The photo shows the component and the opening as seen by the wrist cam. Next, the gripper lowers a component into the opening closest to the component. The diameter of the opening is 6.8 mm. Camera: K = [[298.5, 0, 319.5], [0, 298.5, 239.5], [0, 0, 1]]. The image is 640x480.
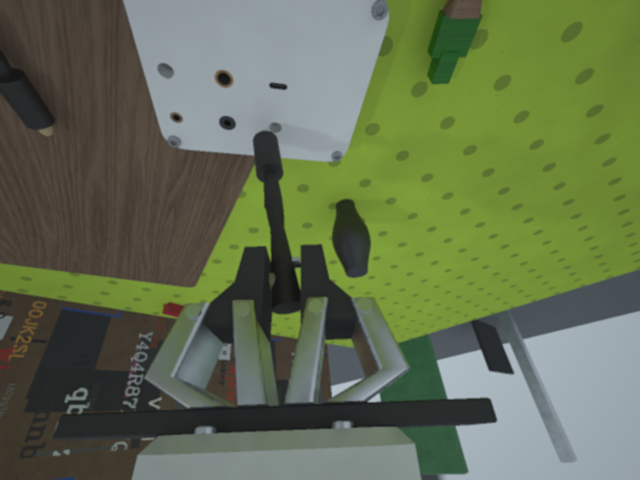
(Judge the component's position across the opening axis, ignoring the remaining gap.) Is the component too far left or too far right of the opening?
left

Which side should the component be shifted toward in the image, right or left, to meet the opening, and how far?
Right, 6 mm

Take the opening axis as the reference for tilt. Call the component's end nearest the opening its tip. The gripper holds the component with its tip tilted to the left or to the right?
The tip is tilted to the left.

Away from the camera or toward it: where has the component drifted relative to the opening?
Away from it

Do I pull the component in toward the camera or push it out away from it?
Pull it in toward the camera, 1 mm.

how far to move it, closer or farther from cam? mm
closer, 1 mm
